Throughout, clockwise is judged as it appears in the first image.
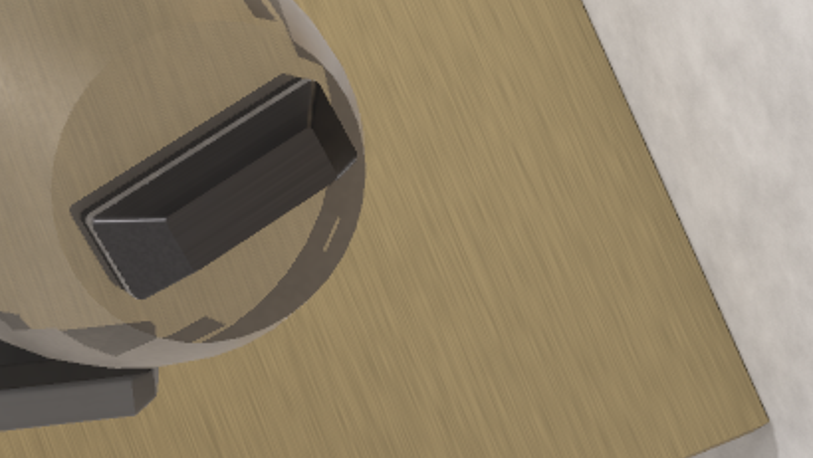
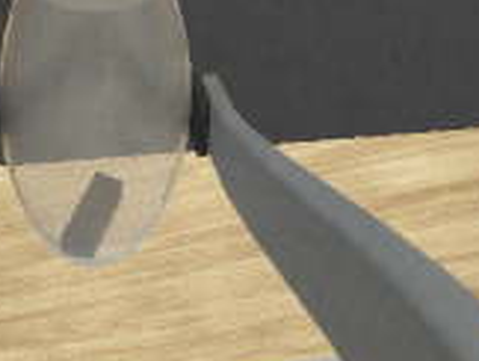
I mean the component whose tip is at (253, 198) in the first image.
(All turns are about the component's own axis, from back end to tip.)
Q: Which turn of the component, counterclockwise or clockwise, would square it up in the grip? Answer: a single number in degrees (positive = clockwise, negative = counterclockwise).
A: 24
